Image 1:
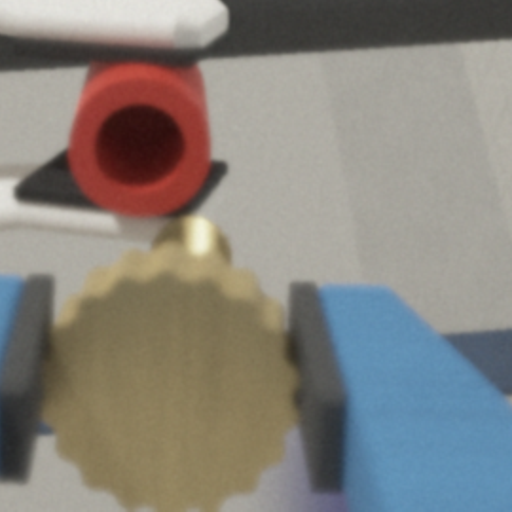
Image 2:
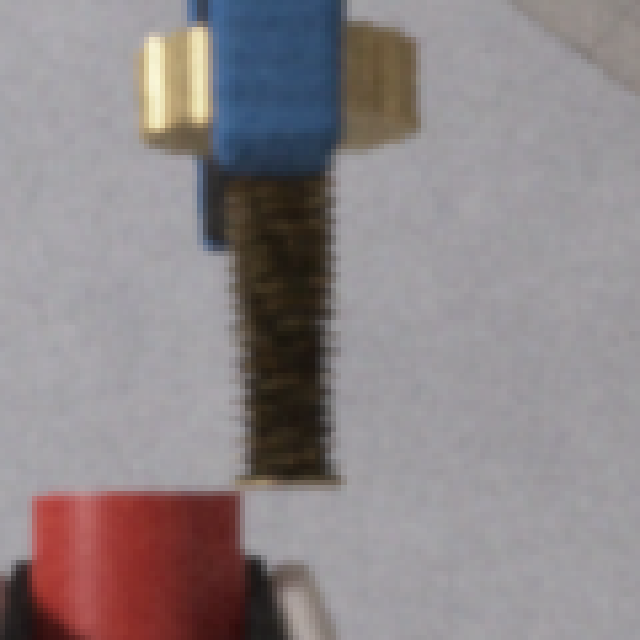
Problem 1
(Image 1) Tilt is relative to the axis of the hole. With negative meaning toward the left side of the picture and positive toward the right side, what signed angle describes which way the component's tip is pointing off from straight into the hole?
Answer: +4°
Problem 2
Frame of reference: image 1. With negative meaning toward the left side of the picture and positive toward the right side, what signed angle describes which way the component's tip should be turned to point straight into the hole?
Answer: -4°
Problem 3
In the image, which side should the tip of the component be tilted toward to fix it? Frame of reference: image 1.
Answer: Left
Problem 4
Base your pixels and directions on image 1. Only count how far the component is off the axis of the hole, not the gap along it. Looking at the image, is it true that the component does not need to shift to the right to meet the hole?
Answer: Yes
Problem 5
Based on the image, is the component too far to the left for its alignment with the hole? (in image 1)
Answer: No
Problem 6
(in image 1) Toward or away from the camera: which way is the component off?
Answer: Away from the camera
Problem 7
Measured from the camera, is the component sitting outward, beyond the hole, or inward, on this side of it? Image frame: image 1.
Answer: Outward
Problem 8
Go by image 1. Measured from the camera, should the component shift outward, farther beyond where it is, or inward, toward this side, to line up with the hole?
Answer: Inward
